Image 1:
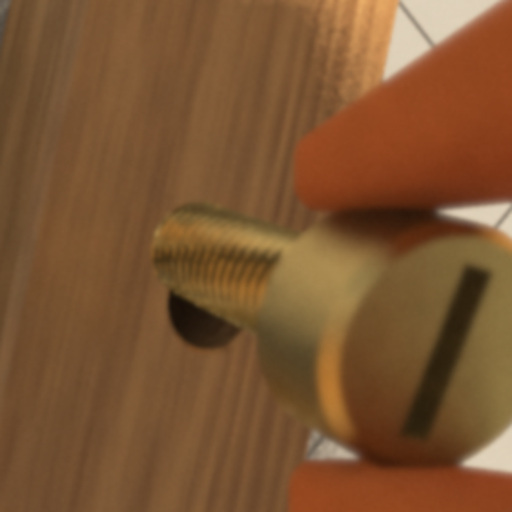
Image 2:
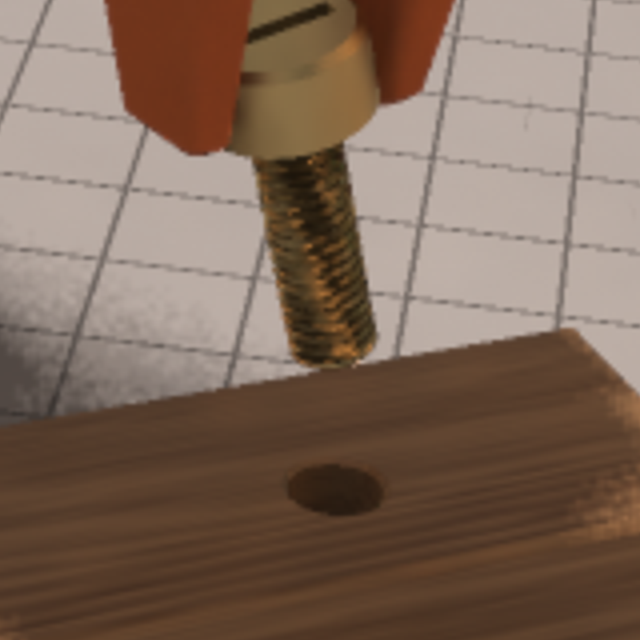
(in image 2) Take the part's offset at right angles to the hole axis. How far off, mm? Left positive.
1.8 mm
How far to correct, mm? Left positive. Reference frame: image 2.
-1.8 mm
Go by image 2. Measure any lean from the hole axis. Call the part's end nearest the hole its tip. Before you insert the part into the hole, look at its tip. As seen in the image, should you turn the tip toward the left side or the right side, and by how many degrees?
The left side, 13 degrees
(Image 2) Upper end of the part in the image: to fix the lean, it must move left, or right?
right
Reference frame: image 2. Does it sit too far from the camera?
Yes.
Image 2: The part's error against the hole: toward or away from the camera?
Away
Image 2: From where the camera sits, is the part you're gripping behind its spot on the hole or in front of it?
Behind
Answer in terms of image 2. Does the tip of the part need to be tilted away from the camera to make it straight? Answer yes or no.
no
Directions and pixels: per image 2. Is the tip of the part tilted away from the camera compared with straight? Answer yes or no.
yes
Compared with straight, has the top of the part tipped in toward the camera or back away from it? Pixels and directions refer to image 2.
It has tipped 7 degrees in toward the camera.
